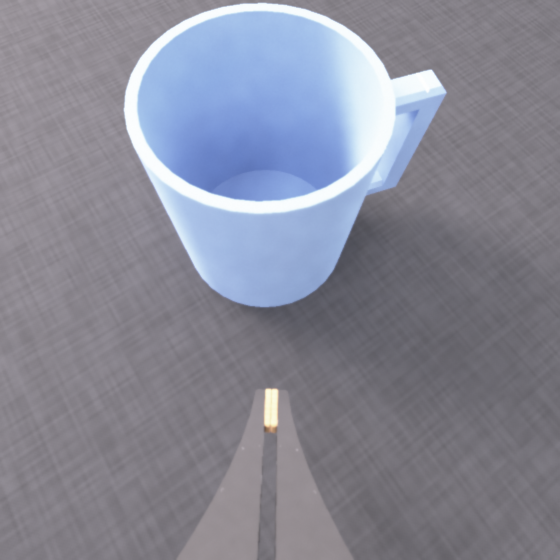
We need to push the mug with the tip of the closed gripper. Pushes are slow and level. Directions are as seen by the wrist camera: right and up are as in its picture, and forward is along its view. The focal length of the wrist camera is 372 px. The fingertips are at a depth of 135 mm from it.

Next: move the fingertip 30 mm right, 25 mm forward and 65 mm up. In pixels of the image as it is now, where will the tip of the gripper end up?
(344, 223)

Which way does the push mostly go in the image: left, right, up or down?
up

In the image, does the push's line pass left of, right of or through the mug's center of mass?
Right of it

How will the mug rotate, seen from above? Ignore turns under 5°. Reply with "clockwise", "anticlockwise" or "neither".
anticlockwise
